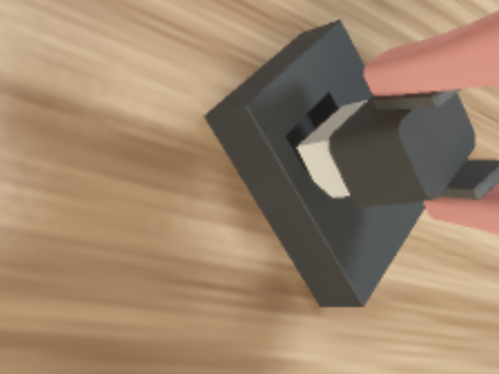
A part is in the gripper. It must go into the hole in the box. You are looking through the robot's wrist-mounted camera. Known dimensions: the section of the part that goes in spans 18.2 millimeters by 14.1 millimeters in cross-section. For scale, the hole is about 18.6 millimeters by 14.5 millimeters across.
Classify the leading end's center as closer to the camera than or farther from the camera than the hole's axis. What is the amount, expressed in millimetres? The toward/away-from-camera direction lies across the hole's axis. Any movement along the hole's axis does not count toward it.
1 mm closer

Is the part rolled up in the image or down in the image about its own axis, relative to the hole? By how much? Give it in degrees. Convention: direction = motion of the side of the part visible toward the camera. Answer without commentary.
4.4 deg up

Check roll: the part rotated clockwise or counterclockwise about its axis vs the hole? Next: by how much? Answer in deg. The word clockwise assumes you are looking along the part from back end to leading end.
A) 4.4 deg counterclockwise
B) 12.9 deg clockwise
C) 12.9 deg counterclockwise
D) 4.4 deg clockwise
D

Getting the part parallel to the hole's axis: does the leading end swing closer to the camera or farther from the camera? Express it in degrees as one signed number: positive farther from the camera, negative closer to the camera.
0.0

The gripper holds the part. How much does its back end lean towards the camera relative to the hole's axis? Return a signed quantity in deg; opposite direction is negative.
0.0
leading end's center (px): (333, 153)
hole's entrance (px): (323, 139)
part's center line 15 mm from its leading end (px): (389, 144)
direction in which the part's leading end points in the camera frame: [-0.73, 0.21, 0.65]

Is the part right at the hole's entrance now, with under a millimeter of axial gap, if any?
no
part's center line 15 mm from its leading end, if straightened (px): (389, 144)
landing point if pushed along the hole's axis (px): (322, 155)
